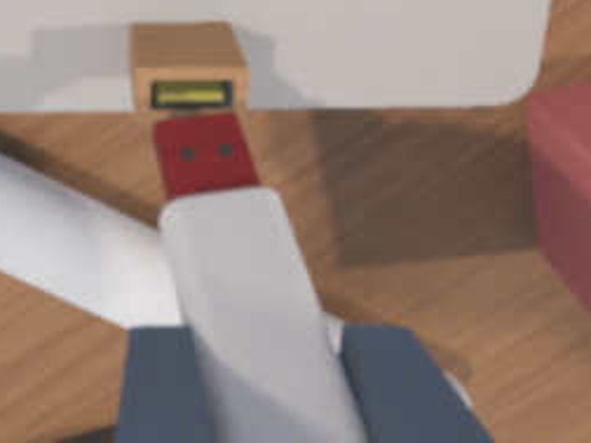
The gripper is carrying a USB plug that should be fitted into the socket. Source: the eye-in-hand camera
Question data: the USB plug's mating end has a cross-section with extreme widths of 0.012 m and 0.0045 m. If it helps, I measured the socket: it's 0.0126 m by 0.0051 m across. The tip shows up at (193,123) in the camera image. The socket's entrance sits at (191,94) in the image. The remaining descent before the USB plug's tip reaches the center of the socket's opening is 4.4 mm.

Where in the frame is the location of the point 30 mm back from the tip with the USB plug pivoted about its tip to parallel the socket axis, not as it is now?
(237,300)

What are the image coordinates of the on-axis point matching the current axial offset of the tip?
(196,112)

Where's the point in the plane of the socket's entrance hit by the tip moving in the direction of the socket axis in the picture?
(188,106)

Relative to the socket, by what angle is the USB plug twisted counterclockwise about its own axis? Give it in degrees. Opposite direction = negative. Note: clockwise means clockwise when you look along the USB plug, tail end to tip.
-0.9

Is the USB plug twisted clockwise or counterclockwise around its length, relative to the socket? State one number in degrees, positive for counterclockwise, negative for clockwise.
-0.9

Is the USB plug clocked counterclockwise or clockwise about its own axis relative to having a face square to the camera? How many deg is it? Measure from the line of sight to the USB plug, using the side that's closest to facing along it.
clockwise, 16.4°

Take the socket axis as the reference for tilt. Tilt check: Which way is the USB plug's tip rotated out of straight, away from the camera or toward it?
The tip is rotated 25.2° toward the camera.

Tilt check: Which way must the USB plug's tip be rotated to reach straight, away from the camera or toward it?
The tip must be rotated 25.2° away from the camera.

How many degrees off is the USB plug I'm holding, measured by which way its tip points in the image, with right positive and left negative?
-2.3°

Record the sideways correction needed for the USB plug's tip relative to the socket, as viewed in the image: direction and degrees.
Right, 2.3°

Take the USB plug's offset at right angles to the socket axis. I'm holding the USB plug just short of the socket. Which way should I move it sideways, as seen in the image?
Right.

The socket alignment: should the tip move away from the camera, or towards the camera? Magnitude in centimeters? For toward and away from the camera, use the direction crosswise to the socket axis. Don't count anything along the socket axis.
towards, 0.18 cm
